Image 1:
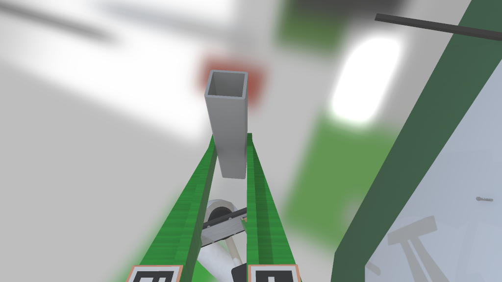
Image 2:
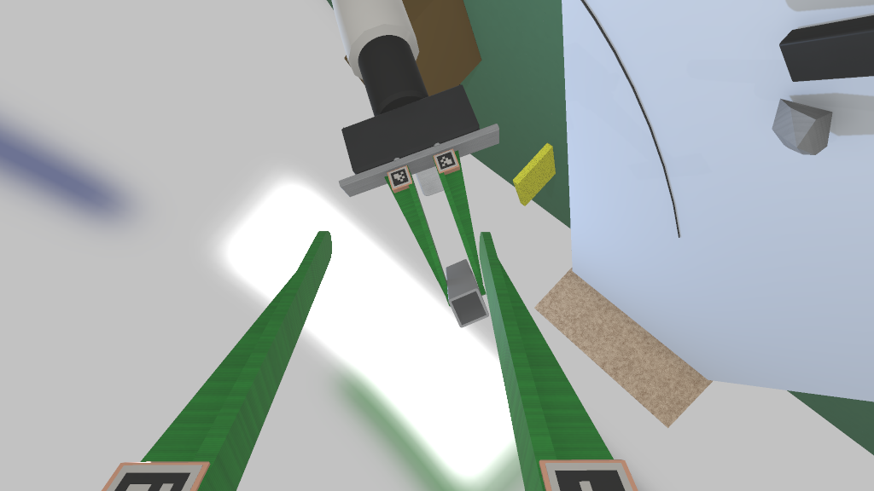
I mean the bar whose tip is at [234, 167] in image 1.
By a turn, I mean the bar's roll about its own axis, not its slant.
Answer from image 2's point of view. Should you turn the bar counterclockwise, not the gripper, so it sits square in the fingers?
no

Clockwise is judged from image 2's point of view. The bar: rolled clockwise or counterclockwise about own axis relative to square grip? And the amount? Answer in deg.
counterclockwise, 4 degrees

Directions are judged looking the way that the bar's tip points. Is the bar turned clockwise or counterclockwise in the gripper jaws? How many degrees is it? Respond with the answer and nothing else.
clockwise, 4 degrees
